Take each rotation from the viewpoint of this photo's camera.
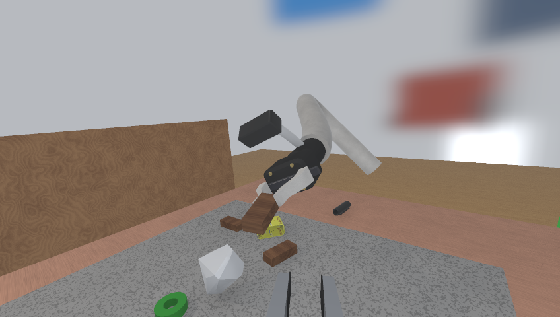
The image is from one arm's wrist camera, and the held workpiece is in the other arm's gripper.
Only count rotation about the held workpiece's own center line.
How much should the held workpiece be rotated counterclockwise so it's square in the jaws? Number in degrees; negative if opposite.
26
